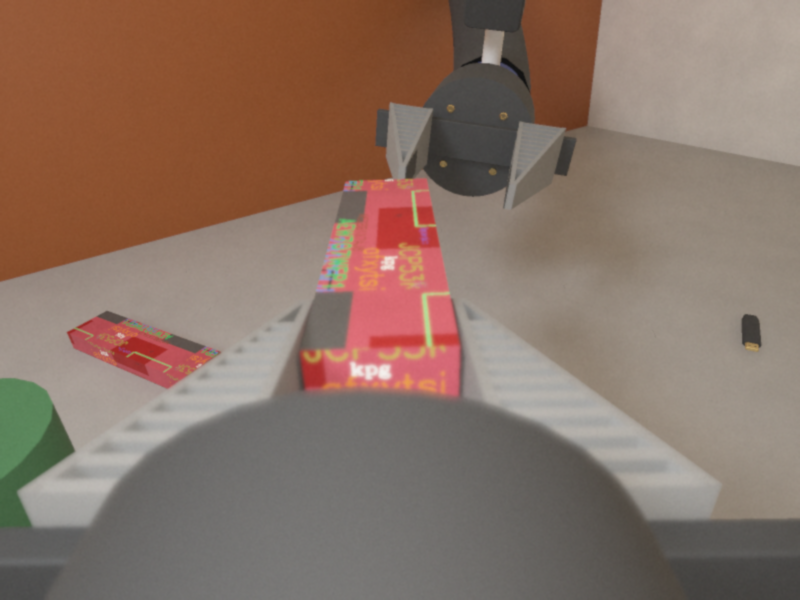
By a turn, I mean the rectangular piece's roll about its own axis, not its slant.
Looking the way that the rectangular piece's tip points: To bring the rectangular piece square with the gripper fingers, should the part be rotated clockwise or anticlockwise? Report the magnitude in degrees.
Clockwise, 2°

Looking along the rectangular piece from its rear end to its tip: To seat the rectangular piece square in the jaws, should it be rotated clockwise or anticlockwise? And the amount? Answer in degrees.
Clockwise, 2°
